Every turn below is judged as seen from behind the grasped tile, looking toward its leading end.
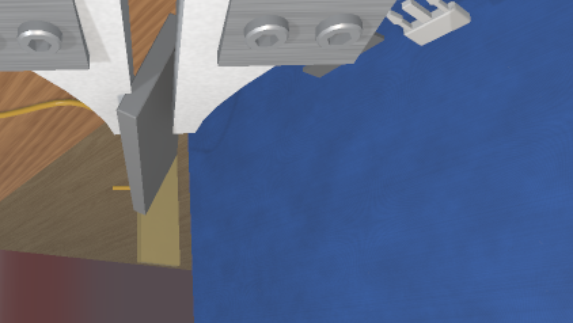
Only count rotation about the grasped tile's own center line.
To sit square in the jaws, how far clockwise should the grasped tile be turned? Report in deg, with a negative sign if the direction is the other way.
-28
